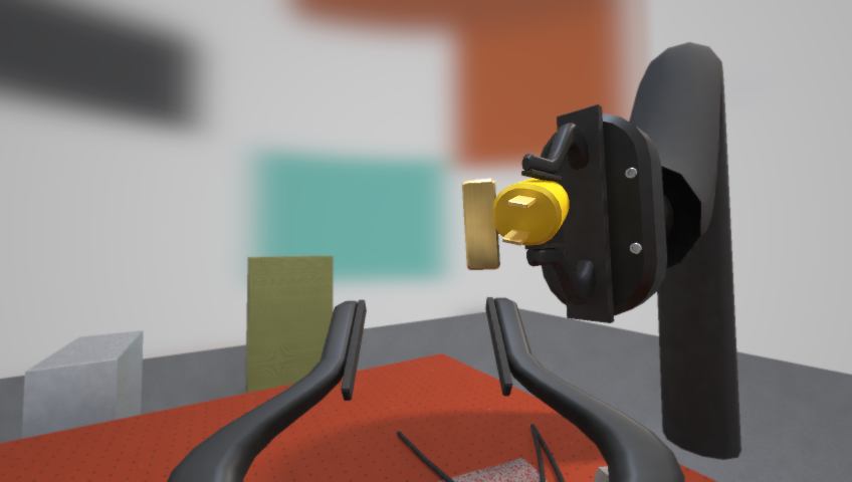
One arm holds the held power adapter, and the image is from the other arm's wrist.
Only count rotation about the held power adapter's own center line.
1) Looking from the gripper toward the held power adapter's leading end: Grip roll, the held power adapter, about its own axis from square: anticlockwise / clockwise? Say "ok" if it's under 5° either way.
anticlockwise
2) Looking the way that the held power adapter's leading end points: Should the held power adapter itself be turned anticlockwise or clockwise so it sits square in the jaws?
clockwise
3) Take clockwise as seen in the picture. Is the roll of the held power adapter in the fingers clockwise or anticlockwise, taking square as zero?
clockwise
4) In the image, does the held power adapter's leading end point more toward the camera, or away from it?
toward
